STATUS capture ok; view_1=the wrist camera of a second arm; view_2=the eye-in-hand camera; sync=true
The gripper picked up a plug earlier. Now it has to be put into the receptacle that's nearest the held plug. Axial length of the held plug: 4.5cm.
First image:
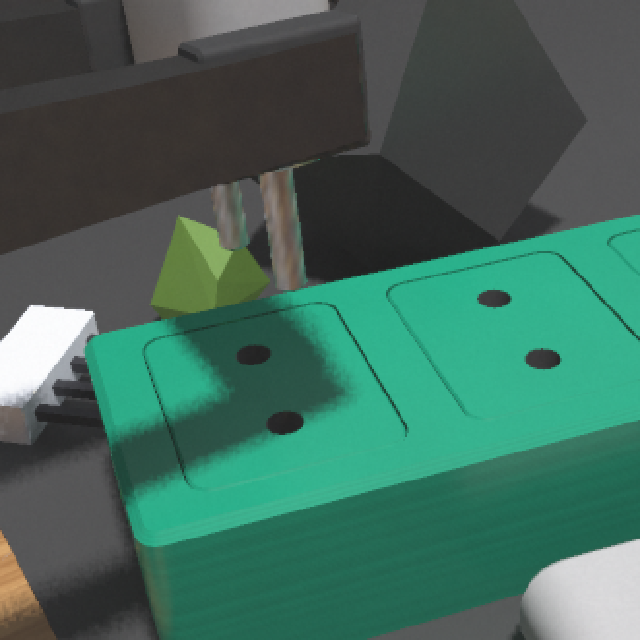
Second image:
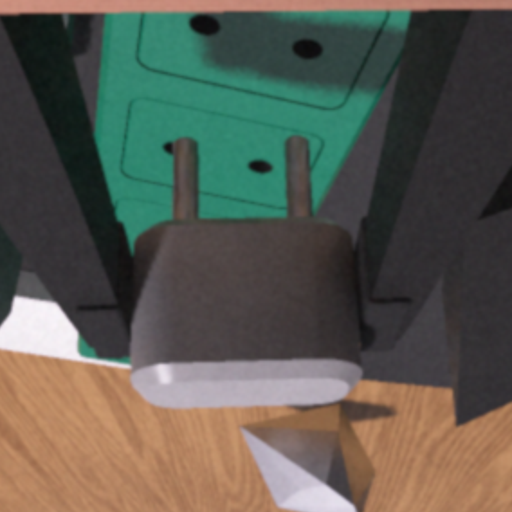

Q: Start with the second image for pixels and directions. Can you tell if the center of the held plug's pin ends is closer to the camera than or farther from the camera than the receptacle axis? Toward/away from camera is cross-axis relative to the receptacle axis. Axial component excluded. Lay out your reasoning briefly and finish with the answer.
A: The second image: tip at [241, 141], receptacle at [256, 37]
The first image: tip at [262, 265], receptacle at [268, 387]
Let g be the gap along the axis, d the offset away from the second image's camera, and s the offset to the right in the second image
s ≈ -0.2 mm
In the second image it looks 17.4 mm out along the axis: 0.77 g + 0.64 d = 17.4
In the first image it looks 1.5 mm across the axis (right is positive): 0.96 d - 0.29 s = 1.5
Solving: g = 21.3 mm, d = 1.5 mm
Final answer: farther
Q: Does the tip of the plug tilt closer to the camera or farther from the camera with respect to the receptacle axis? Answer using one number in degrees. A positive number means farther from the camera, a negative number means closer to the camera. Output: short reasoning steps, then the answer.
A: If it were straight, the plug would be seen about 57° from end-on
It's seen about 58° from end-on
Its tail end leans 58 - 57 = 1° farther from the camera, so its tip points closer to the camera
Final answer: -1
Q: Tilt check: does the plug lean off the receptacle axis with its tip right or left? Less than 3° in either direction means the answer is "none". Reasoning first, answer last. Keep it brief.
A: Tip at [241, 141]
30 mm back along its center line: [245, 302]
If it were straight, that would be at [219, 299]
The difference has a component of 25.6 px right
At about 6.28 px/mm, that's 25.6 / 6.28 = 4.1 mm
Its tail end leans asin(4.1 / 30) = 8° that way, so its tip points left
Final answer: left
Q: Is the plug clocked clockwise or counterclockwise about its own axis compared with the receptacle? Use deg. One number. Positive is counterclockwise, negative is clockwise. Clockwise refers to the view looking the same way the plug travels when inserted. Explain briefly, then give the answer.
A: Across its tip, its midline runs from [173, 142] to [308, 140]
Matched to the receptacle, that would run from [173, 134] to [306, 147]
So it's rolled about 11° counterclockwise
Final answer: 11
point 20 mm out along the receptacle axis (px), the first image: [253, 276]
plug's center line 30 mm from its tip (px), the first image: [228, 52]
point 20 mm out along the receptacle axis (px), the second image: [244, 129]
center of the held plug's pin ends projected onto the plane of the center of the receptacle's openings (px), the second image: [254, 42]
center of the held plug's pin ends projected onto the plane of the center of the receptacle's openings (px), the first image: [277, 385]
